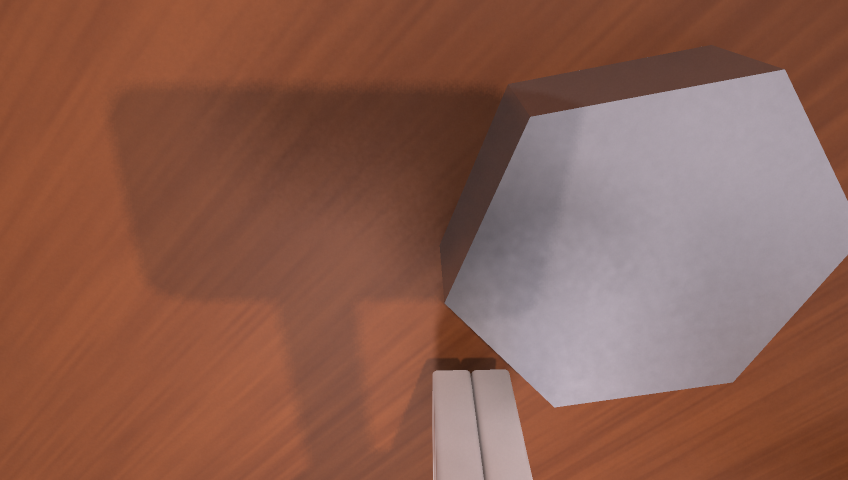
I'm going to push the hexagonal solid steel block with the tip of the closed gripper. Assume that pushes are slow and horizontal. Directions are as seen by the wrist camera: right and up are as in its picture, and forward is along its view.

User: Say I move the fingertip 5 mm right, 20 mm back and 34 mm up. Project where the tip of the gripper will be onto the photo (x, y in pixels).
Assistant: (508, 242)

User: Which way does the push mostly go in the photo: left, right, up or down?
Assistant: up

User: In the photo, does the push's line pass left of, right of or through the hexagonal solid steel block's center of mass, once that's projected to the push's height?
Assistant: Left of it

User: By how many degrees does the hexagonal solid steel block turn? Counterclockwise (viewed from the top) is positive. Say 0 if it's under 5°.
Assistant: -32
